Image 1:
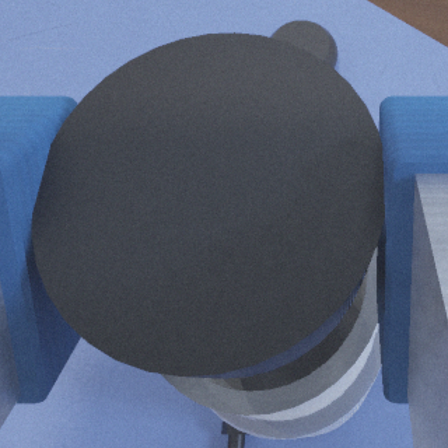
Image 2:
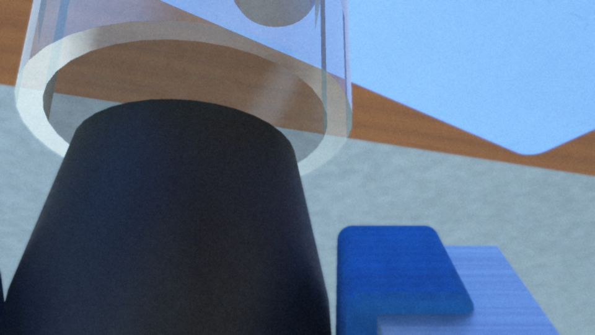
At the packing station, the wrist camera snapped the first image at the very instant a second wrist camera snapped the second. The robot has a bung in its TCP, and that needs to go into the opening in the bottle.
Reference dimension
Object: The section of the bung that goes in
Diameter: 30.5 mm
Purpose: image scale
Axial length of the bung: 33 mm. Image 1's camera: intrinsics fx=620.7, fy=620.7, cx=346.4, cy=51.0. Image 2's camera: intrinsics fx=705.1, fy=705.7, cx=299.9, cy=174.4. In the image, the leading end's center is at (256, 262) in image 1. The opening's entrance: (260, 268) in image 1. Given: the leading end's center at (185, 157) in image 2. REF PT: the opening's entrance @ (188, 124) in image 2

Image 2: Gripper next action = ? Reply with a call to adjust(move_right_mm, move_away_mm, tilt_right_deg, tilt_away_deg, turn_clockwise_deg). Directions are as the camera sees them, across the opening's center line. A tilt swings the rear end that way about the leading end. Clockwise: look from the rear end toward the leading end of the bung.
adjust(0.0, 0.0, 0, 0, 0)
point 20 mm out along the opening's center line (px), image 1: (239, 230)
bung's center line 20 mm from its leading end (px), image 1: (234, 219)
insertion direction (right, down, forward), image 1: [0.00, 0.52, 0.85]
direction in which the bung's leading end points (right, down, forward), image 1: [0.00, 0.52, 0.85]
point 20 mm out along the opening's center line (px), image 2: (174, 300)
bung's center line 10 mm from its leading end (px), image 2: (178, 244)
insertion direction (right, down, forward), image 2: [0.00, -0.90, 0.44]
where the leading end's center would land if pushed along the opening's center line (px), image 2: (188, 124)
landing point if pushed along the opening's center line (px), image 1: (260, 268)
